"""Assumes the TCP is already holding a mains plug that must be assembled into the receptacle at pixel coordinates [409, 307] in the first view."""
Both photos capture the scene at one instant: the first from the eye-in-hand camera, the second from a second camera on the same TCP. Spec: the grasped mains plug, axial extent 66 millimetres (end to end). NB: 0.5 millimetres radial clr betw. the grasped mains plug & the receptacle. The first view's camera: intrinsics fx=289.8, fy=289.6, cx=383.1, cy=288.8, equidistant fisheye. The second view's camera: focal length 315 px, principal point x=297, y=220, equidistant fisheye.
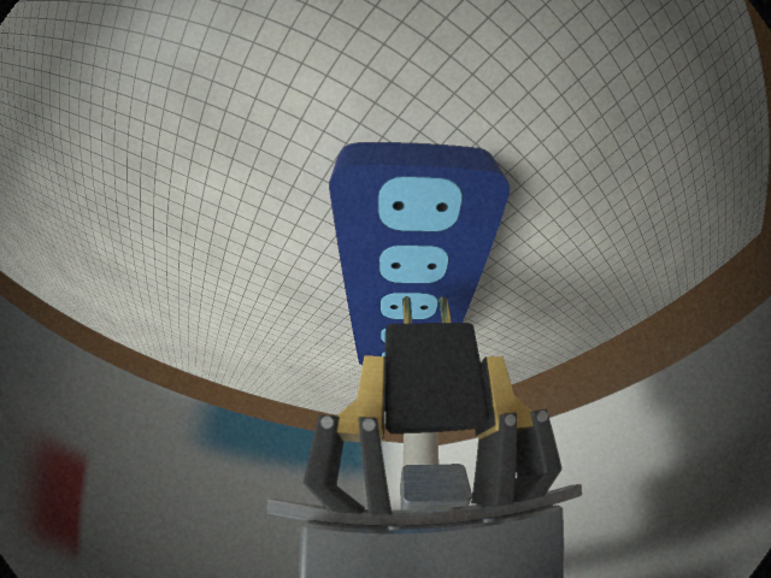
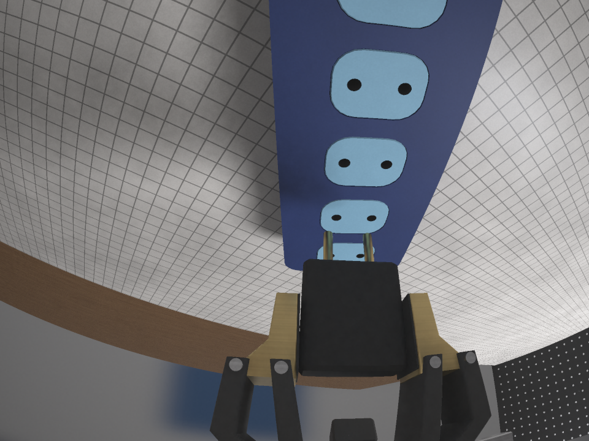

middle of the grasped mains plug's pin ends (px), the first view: x=425, y=298
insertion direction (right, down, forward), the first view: [0.02, -0.79, 0.61]
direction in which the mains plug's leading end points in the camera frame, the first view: [-0.01, -0.79, 0.62]
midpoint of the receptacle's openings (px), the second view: x=365, y=163
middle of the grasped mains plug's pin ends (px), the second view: x=347, y=233
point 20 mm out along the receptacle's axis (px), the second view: x=371, y=197
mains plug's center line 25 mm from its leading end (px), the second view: x=349, y=280
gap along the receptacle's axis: 15.5 mm
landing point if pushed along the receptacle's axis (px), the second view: x=345, y=208
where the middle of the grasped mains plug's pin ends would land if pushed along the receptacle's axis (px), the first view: x=423, y=275

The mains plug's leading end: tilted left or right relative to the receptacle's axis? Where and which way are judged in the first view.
left

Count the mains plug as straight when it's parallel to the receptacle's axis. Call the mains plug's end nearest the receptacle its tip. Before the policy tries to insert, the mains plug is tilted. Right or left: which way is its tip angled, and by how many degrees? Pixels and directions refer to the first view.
Left, 2 degrees

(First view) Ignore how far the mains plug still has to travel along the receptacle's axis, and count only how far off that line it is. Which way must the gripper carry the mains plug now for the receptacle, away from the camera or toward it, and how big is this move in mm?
Away from the camera, 30.2 mm.

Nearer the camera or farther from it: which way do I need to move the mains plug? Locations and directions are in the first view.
Farther from it.

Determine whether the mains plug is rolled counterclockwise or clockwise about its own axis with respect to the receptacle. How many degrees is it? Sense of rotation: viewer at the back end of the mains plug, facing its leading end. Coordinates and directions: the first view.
clockwise, 1°

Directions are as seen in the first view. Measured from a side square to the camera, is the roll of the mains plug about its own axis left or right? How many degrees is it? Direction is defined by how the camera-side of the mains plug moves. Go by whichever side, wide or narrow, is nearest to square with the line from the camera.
right, 12°
